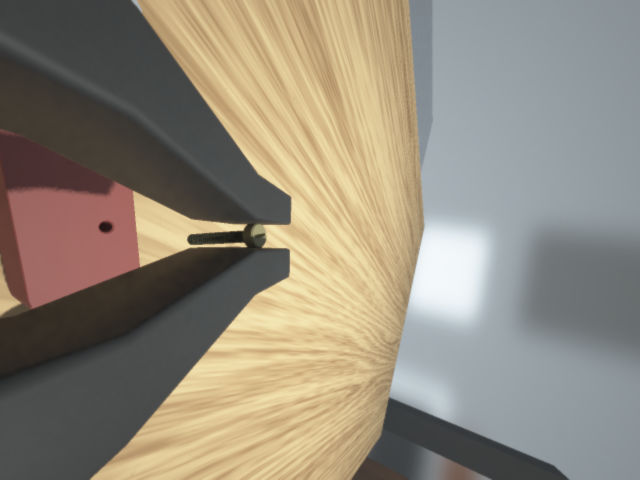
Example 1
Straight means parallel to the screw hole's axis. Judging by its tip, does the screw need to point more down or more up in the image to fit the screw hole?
up
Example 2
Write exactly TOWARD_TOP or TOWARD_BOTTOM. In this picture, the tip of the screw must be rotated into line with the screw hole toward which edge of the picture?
TOWARD_TOP
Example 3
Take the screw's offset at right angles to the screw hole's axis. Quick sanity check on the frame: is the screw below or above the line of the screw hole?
Above
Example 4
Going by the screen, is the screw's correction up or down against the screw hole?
The correction is down on the screen.
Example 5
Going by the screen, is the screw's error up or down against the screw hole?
The error is up on the screen.
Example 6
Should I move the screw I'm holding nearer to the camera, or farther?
I should move it farther.
